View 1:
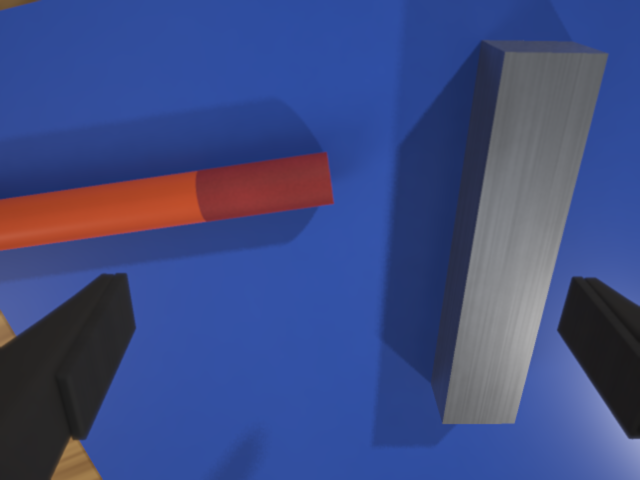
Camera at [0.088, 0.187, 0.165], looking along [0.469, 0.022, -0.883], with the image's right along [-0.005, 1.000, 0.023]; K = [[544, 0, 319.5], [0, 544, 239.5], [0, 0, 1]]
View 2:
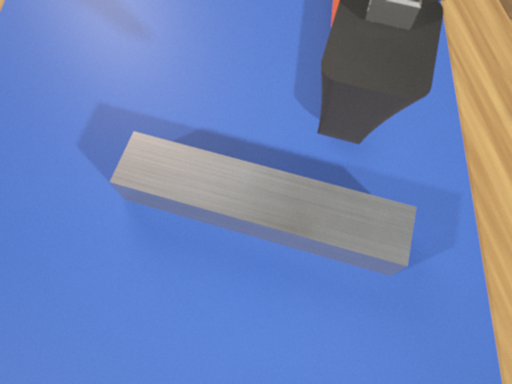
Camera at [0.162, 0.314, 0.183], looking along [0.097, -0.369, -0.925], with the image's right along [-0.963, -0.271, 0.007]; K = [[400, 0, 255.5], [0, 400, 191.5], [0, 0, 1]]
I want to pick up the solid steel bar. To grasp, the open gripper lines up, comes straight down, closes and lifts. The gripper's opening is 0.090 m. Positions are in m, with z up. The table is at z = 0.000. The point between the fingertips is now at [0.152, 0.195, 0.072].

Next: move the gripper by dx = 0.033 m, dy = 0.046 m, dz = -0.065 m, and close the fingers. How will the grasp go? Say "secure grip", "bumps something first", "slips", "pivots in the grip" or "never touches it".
secure grip
